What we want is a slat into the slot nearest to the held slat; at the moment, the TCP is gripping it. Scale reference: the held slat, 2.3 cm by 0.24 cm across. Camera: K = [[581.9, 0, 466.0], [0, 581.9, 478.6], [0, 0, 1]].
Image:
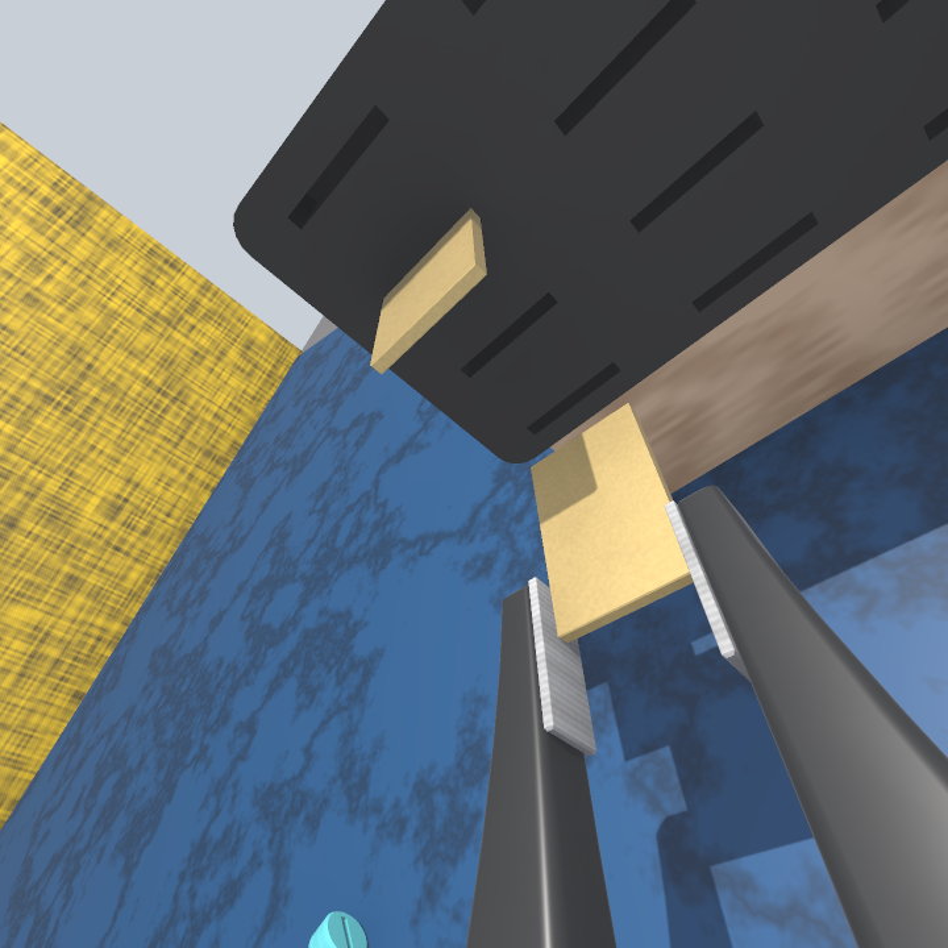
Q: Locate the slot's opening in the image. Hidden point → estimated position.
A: (572, 400)
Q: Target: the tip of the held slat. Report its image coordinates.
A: (580, 439)
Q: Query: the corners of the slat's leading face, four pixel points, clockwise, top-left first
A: (530, 466), (628, 401), (635, 409), (537, 473)
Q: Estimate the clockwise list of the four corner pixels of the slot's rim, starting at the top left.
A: (526, 427), (613, 362), (621, 370), (534, 435)
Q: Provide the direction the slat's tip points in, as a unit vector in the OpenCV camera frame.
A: [-0.02, -0.66, 0.75]
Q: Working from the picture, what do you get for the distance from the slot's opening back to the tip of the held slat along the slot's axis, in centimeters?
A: 1.48 cm
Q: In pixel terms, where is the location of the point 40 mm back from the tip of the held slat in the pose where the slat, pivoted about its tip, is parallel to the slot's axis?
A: (627, 607)
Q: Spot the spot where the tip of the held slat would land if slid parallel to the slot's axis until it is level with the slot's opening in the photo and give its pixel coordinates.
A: (569, 397)
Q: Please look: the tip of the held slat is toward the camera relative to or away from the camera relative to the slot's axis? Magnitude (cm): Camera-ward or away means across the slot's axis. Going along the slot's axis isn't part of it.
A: Toward, 0.09 cm
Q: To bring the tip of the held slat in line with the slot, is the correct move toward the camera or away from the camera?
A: Away
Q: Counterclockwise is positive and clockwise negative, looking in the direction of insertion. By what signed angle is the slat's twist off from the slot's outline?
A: -2.4°
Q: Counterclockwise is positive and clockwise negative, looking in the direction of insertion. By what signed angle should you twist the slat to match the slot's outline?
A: +2.4°
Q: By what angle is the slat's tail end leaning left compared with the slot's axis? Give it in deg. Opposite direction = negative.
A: 0.0
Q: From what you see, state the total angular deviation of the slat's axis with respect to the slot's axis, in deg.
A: 0.0 degrees
